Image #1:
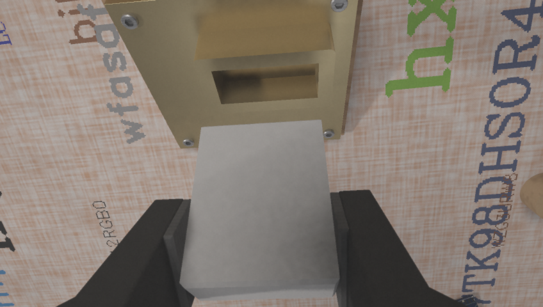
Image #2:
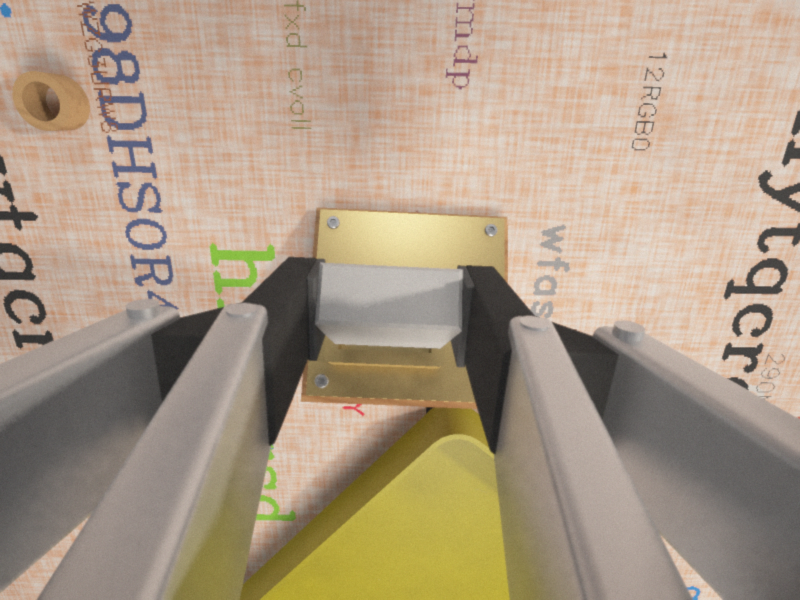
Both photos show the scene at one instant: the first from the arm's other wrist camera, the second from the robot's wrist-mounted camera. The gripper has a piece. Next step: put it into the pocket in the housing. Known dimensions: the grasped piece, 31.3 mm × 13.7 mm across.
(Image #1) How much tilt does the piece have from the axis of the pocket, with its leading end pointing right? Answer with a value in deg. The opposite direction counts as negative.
0.1

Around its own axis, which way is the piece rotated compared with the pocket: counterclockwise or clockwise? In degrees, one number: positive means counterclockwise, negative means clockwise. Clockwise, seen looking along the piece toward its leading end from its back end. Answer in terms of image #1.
0.0

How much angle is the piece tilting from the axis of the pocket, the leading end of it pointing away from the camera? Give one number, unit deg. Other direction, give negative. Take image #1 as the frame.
-0.4

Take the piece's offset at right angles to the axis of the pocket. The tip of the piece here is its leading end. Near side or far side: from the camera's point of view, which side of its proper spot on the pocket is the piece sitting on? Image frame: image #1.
Near side
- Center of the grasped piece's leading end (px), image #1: (263, 136)
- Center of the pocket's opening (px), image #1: (266, 85)
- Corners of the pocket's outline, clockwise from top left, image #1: (211, 71), (319, 63), (317, 97), (221, 104)
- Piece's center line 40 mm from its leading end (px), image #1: (262, 287)
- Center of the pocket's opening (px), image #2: (385, 329)
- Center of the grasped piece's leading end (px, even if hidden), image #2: (388, 323)
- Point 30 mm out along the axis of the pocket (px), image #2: (385, 316)
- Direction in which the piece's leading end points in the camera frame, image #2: [-0.03, 0.20, 0.98]
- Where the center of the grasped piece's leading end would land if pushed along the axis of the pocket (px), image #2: (388, 332)
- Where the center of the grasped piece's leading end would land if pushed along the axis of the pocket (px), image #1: (263, 83)

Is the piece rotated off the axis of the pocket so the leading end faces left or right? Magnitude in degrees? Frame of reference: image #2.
Left, 0.1°
